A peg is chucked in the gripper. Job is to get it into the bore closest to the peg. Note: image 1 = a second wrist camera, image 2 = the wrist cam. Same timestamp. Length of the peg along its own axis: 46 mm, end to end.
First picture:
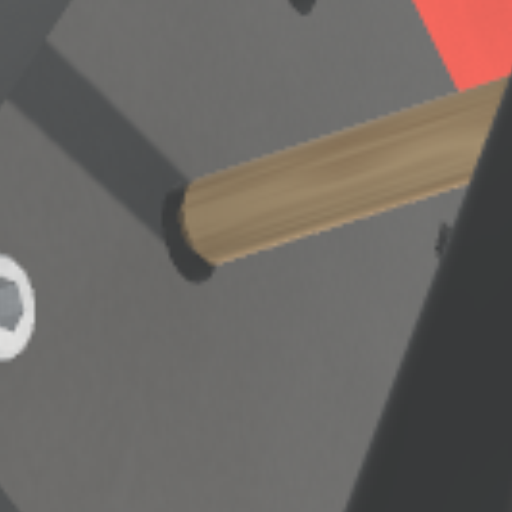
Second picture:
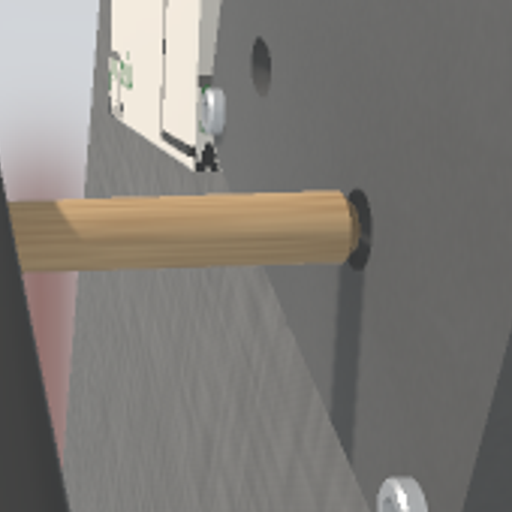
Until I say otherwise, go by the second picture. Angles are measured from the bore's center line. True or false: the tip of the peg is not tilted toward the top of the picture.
False

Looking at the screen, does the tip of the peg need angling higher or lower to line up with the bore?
Lower

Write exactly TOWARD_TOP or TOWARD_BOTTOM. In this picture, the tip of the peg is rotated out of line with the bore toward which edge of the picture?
TOWARD_TOP
